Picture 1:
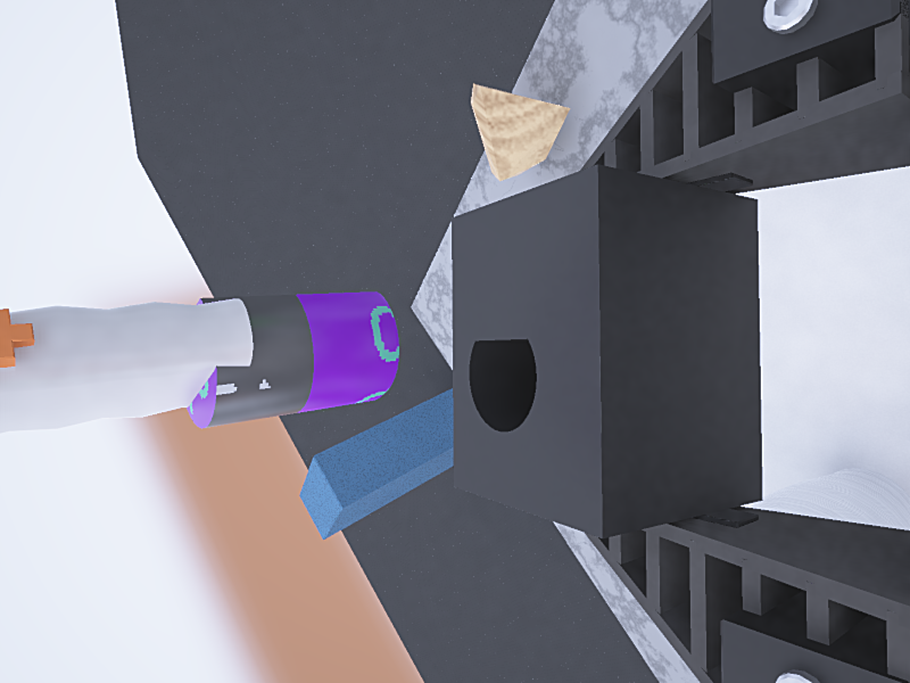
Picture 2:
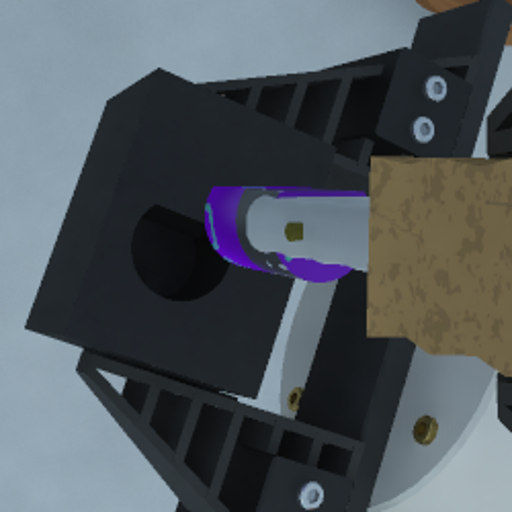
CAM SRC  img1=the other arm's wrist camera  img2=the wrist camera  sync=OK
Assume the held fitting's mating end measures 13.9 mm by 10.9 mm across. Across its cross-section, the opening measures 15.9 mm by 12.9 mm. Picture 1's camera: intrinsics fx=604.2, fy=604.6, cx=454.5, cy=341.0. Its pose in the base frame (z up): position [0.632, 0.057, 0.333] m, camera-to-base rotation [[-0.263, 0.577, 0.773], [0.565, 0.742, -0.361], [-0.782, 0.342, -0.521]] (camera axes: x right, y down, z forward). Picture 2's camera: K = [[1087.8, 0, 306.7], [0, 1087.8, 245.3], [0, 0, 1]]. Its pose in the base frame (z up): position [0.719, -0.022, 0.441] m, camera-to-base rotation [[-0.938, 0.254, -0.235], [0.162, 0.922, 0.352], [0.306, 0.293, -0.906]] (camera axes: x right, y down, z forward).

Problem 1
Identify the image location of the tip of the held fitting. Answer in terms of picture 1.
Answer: [368, 342]
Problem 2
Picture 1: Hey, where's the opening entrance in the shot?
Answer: [500, 375]
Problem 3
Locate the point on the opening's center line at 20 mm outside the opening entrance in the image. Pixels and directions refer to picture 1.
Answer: [368, 379]
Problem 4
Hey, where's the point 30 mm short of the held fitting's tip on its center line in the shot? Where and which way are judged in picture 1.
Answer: [77, 370]
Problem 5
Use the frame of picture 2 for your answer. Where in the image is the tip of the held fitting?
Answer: [250, 215]
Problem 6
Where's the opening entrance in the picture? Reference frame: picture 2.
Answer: [182, 249]
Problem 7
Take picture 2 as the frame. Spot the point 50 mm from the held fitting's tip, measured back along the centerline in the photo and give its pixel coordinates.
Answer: [477, 244]
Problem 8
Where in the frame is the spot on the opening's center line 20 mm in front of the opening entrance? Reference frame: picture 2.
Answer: [228, 243]
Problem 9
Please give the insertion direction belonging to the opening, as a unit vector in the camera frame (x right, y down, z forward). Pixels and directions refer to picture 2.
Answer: [-0.42, 0.04, 0.91]
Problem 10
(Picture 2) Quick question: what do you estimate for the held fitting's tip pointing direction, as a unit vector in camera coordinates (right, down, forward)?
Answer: [-0.48, -0.08, 0.87]
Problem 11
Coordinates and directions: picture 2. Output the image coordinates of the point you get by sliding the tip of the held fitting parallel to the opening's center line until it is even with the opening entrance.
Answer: [200, 224]
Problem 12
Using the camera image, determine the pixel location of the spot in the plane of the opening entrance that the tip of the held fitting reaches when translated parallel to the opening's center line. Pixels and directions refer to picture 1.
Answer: [506, 342]
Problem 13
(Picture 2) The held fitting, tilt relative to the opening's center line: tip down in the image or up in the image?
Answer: Up
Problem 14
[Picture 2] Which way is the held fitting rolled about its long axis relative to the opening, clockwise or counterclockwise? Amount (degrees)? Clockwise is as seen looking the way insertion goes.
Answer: Counterclockwise, 22°
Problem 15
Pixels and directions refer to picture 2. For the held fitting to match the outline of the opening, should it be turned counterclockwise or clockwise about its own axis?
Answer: Clockwise
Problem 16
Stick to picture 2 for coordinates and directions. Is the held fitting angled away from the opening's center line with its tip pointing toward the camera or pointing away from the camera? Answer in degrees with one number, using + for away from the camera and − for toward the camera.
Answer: -3
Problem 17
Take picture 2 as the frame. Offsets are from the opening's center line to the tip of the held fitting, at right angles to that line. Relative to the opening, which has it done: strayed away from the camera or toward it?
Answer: away
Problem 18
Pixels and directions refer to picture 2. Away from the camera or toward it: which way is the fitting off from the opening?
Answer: away
